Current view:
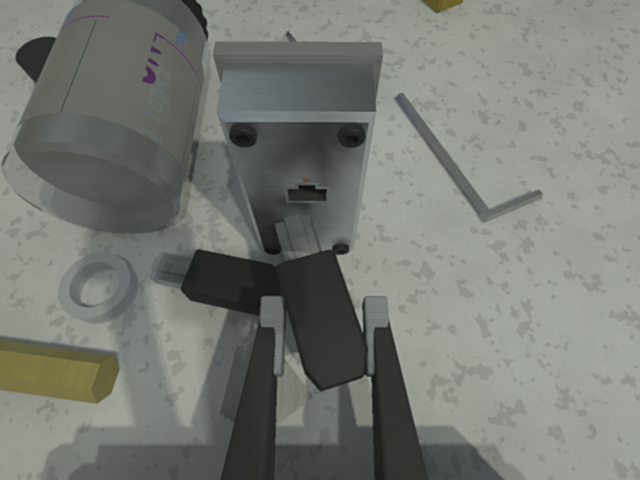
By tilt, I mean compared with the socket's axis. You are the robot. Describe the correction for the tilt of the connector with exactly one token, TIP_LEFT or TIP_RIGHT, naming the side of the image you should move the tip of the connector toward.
TIP_RIGHT

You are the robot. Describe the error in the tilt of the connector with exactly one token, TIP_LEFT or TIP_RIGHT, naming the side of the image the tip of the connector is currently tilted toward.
TIP_LEFT

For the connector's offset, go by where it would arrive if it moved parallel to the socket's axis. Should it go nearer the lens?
Yes

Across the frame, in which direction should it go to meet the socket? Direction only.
right

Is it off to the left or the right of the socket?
left

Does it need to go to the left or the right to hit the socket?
right
